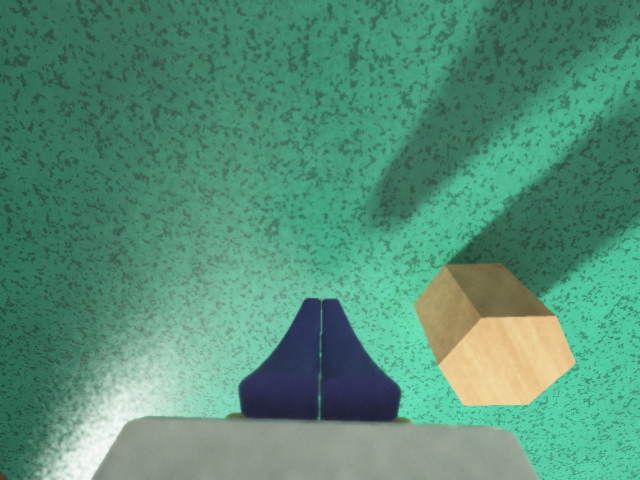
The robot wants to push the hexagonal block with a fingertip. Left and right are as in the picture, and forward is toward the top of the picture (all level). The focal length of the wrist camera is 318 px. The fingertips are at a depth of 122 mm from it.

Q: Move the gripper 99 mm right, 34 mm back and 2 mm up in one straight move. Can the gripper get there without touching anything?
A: No.

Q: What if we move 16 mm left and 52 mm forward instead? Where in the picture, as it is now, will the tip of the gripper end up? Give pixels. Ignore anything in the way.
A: (271, 177)
